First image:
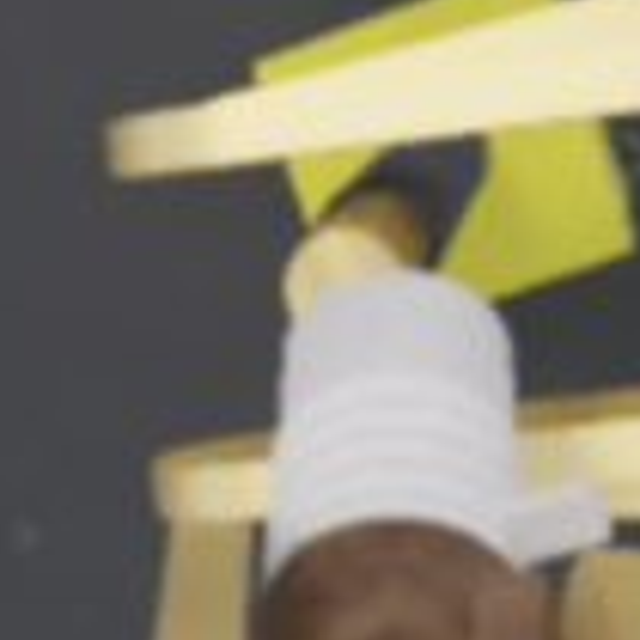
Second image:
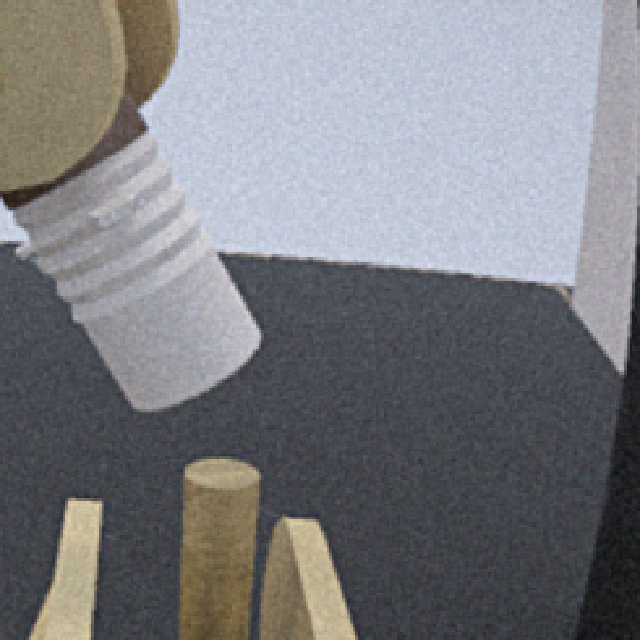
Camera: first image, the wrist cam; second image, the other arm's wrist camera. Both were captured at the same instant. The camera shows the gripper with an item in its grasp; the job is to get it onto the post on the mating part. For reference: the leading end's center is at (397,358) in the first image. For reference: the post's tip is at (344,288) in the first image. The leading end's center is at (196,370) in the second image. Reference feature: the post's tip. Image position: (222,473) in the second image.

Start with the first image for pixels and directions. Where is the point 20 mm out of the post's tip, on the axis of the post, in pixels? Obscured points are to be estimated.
(311,331)
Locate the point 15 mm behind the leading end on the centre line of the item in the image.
(396,517)
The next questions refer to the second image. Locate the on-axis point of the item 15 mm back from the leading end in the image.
(120,239)
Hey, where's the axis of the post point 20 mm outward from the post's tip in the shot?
(230,290)
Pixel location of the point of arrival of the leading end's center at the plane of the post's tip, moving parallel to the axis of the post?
(192,490)
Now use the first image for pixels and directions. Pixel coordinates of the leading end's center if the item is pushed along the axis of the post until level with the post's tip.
(412,328)
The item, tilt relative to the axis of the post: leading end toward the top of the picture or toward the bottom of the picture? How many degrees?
30° up
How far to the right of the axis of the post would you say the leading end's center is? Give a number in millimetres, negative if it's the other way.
5
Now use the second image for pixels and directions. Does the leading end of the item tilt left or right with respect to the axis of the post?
right
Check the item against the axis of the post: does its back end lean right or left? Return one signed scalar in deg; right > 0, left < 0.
-30
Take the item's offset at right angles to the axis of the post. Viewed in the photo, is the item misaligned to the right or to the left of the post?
Left
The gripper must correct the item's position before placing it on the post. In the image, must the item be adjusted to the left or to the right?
To the right
